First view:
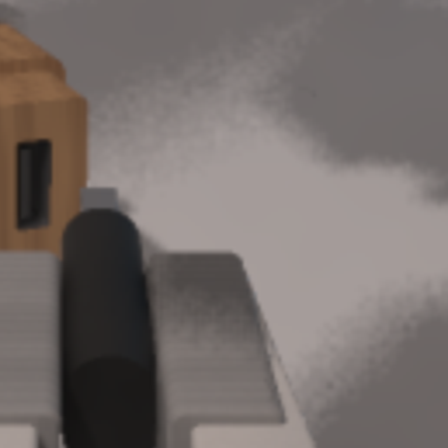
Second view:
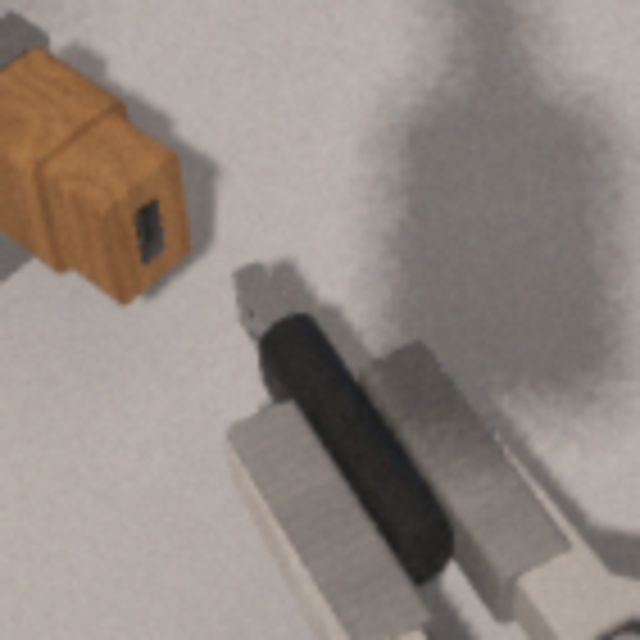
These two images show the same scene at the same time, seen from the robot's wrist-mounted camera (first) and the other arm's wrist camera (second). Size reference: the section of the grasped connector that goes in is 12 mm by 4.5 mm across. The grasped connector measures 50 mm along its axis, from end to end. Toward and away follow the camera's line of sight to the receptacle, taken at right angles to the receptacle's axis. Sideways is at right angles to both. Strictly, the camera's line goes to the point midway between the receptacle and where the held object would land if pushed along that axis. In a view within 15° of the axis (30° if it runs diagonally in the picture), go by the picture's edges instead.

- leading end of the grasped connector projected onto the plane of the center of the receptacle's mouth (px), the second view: [156, 225]
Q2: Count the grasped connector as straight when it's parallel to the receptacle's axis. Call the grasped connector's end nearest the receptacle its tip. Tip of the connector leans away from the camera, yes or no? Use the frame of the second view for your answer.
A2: Yes
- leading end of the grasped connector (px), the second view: [249, 290]
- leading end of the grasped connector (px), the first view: [98, 233]
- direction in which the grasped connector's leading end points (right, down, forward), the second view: [-0.47, -0.57, 0.67]
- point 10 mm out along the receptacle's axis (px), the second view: [197, 265]
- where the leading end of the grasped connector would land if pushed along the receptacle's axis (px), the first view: [43, 182]
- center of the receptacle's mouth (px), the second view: [149, 232]
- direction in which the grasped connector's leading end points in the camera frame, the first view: [0.00, -0.30, 0.95]
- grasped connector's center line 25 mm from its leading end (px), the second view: [330, 416]
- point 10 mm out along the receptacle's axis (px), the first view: [61, 210]
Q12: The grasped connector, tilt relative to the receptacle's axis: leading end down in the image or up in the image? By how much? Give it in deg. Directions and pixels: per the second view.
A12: 18.4 degrees up
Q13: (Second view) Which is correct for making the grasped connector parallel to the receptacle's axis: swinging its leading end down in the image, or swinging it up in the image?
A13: down
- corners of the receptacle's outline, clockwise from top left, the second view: [132, 214], [156, 194], [165, 248], [142, 268]
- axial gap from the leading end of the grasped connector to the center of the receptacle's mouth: 18.9 mm
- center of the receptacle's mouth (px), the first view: [33, 185]
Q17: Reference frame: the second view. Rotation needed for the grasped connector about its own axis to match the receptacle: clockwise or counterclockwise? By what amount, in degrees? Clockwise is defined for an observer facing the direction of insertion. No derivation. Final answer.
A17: 0.0 degrees
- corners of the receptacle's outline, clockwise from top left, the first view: [15, 142], [51, 138], [51, 226], [15, 231]
